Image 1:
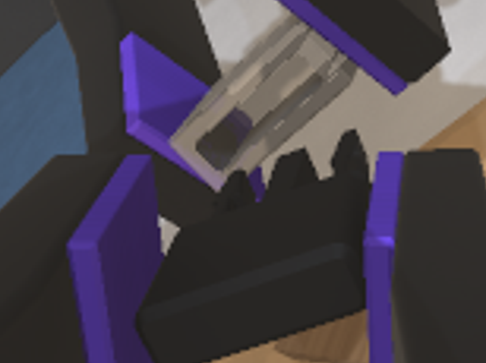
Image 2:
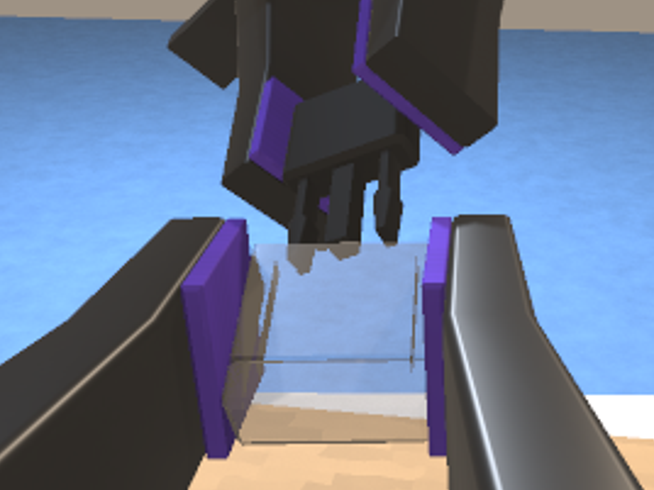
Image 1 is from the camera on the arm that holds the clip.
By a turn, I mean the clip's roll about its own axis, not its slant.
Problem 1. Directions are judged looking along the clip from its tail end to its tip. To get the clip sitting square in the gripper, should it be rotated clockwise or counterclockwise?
clockwise
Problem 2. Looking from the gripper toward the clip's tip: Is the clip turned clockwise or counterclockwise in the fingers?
counterclockwise
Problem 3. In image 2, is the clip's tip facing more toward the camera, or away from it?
toward
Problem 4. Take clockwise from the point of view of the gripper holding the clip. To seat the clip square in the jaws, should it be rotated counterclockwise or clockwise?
clockwise
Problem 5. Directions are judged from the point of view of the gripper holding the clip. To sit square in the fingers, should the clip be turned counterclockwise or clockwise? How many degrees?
clockwise, 19 degrees
